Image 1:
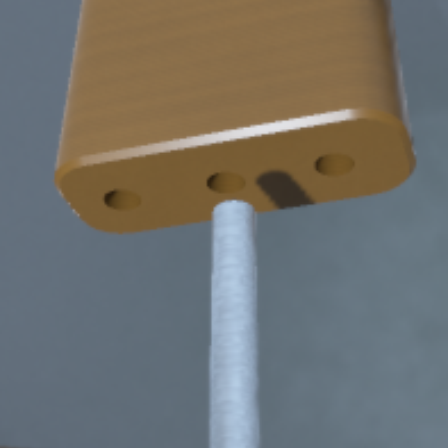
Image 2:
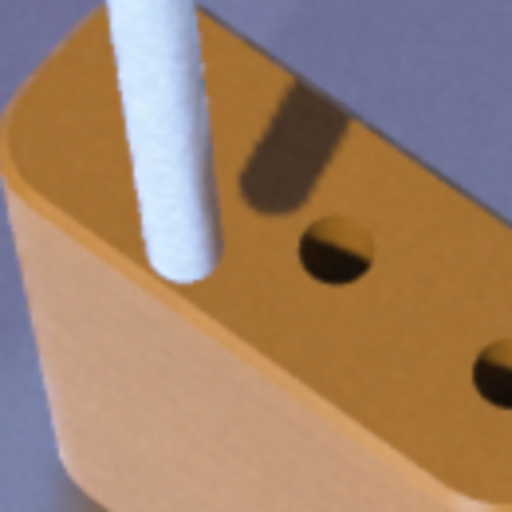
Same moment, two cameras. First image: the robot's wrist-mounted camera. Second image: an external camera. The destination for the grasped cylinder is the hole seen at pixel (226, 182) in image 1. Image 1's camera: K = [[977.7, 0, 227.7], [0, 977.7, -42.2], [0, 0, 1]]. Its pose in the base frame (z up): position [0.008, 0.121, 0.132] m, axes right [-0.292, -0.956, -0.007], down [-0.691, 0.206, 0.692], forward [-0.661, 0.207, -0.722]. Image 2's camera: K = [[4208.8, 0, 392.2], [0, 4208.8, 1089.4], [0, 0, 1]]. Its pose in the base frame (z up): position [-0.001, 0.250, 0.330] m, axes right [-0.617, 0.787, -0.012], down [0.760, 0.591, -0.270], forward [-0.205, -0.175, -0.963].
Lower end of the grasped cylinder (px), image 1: (234, 209)
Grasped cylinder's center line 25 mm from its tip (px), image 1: (234, 410)
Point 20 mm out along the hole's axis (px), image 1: (224, 315)
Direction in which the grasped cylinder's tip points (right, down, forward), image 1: [0.00, -0.69, 0.73]
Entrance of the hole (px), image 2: (336, 250)
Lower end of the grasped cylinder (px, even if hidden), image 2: (185, 249)
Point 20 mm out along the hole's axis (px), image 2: (329, 114)
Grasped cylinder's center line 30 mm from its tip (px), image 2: (154, 27)
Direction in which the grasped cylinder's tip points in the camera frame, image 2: [0.02, 0.27, 0.96]
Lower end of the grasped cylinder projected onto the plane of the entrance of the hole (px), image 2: (195, 323)
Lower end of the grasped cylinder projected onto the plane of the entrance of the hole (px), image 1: (234, 134)
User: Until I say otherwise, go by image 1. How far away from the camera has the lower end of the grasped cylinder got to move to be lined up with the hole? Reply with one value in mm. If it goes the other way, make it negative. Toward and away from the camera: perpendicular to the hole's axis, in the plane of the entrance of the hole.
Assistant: +11.6
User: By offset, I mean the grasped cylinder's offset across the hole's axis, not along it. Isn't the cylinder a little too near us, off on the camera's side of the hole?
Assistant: Yes
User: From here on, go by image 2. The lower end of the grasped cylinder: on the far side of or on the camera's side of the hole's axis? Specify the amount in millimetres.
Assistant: Camera's side, 4.8 mm
